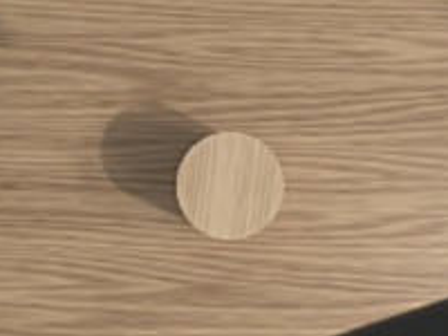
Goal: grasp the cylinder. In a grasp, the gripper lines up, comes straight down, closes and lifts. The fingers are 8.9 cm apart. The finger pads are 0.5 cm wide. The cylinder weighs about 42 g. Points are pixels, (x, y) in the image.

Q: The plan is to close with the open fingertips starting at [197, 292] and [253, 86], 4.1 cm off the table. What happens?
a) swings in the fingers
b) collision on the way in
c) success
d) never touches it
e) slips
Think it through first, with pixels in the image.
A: Way in: clear.
The fingers overlap it by 0.6 cm from their tips.
Width at the pads: 4.3 cm
Once gripped, the pads press on it head-on.
Weight: about 42 g
Center of mass: [227, 186], 0.1 cm horizontally from the middle of where it's gripped
The pads can hold that.
Answer: c
